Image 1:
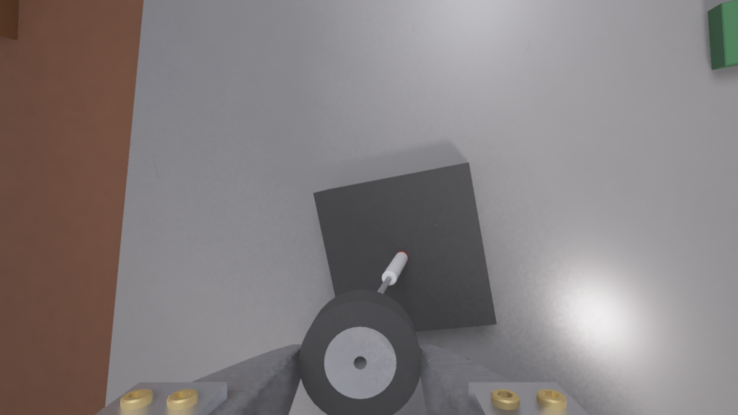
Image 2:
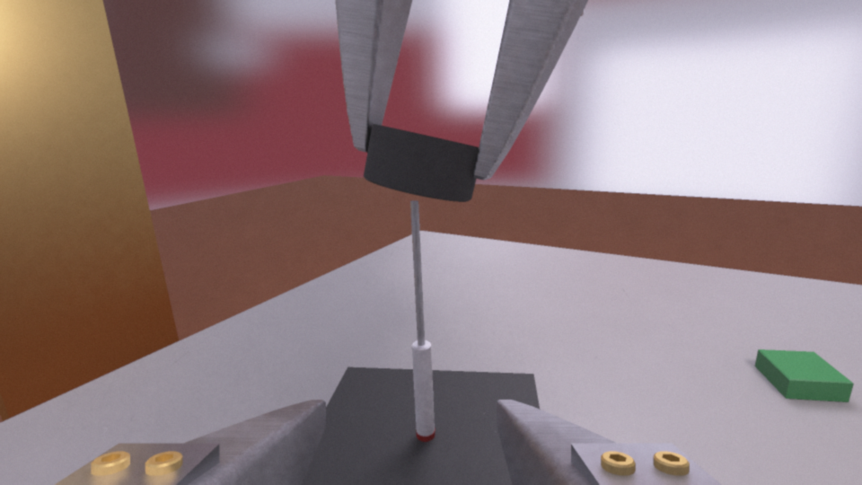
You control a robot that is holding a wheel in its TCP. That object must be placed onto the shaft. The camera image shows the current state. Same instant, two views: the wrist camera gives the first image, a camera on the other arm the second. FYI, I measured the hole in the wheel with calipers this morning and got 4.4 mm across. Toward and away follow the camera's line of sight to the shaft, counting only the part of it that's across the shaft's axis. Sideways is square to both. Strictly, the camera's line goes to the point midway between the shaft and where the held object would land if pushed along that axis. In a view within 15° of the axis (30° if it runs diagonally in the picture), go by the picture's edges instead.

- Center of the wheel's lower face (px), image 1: [362, 342]
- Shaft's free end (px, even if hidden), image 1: [359, 327]
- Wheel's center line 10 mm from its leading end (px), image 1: [361, 352]
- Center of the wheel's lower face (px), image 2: [417, 188]
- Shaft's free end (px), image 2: [414, 201]
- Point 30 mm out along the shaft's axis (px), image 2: [410, 119]
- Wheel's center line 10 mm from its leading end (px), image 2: [423, 161]
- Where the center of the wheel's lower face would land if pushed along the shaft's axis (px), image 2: [418, 203]
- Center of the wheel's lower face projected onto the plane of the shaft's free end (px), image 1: [366, 335]
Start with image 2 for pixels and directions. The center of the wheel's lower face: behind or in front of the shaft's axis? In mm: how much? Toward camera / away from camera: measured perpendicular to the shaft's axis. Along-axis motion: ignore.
4.1 mm in front
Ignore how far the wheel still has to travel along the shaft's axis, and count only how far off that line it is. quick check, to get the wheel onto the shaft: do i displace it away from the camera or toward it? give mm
away from the camera, 4.1 mm
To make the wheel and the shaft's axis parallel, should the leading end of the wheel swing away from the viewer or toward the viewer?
Away
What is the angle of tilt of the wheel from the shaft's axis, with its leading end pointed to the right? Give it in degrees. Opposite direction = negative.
-15
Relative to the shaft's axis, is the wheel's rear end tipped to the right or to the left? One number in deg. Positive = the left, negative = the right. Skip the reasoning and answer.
-15
